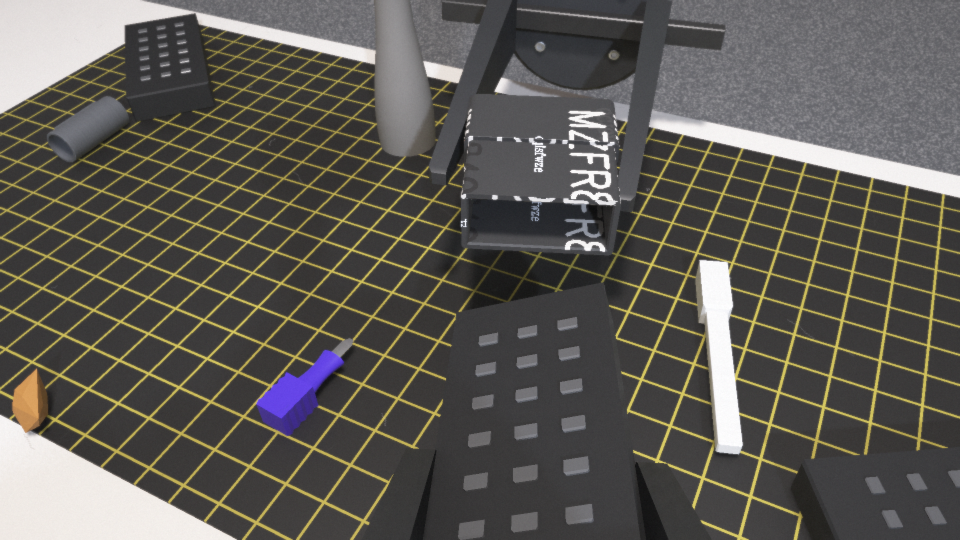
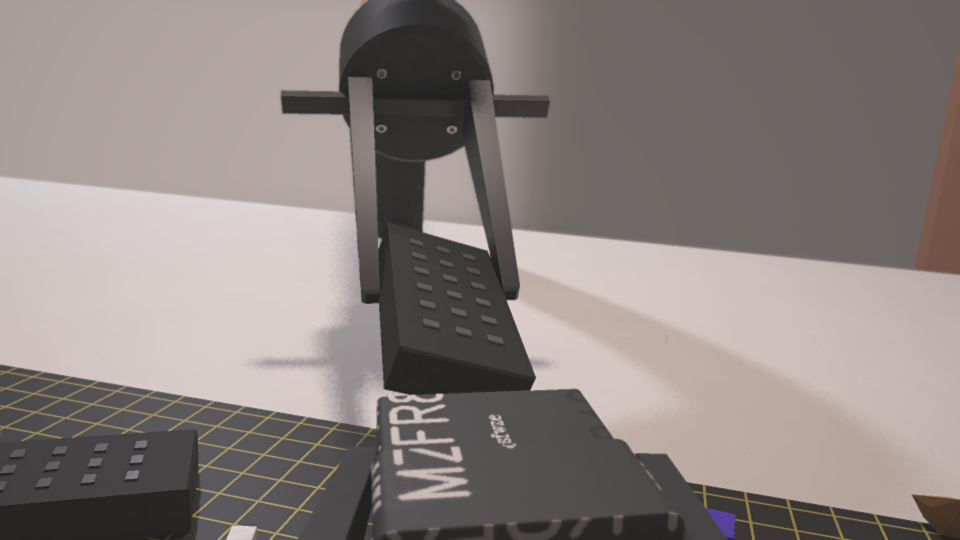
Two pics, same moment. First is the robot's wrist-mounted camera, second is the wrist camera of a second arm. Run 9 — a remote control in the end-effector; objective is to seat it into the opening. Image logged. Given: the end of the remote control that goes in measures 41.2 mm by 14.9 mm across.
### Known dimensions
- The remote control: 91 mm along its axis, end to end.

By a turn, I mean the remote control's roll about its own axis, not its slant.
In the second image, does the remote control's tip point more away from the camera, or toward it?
Toward
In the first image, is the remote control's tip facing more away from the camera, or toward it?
Away
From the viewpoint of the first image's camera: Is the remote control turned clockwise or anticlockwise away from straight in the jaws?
Anticlockwise
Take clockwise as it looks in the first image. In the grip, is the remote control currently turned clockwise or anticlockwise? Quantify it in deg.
Anticlockwise, 17°
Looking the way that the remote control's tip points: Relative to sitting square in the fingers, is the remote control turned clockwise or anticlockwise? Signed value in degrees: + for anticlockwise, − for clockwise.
17
